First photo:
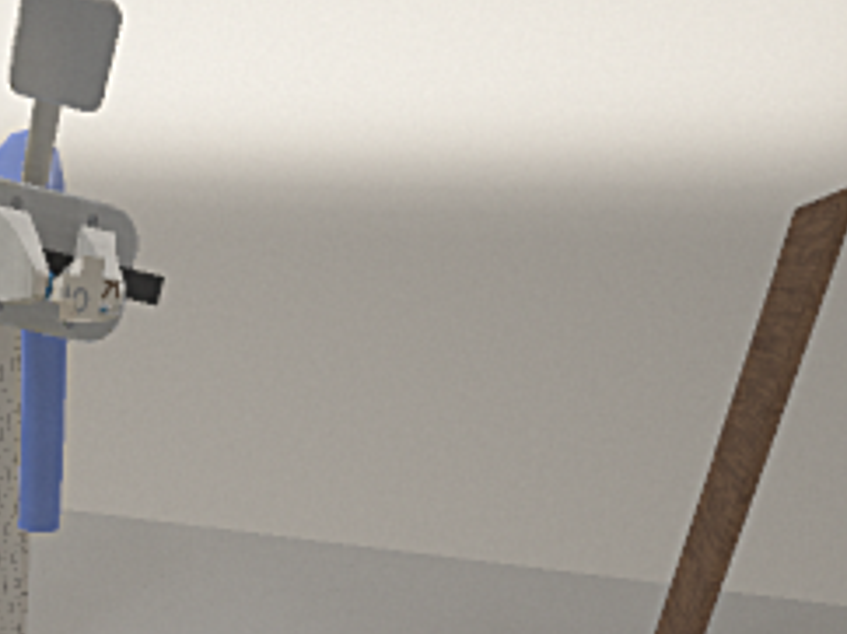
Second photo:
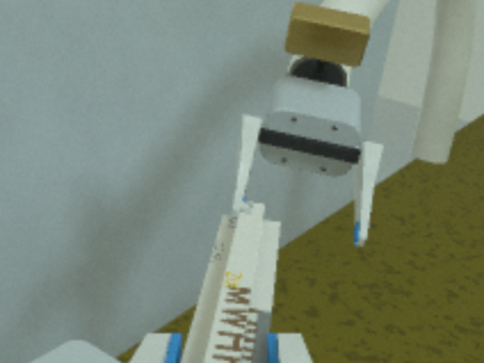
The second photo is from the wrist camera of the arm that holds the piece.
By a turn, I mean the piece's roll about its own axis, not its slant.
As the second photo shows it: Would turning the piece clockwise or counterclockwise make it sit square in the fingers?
counterclockwise
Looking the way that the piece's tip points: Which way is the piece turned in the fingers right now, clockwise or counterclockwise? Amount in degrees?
5.5 degrees clockwise
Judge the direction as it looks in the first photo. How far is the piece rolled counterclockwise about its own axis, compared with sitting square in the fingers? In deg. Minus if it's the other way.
+5.5
